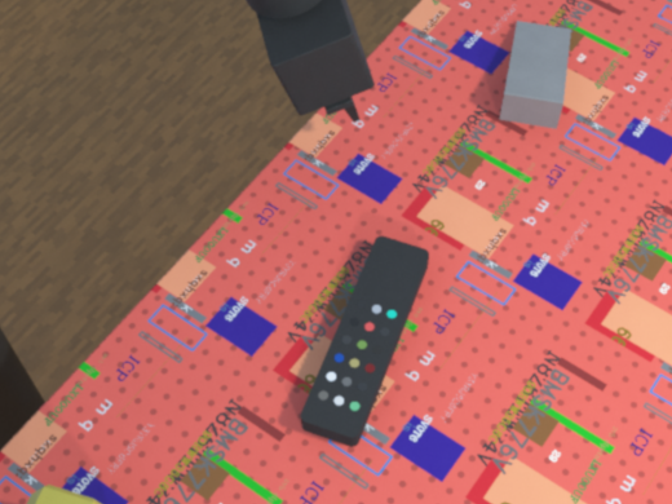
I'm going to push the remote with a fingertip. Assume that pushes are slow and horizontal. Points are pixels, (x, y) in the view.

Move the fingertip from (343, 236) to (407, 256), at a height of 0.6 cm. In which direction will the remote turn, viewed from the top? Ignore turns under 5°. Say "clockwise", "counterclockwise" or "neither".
clockwise
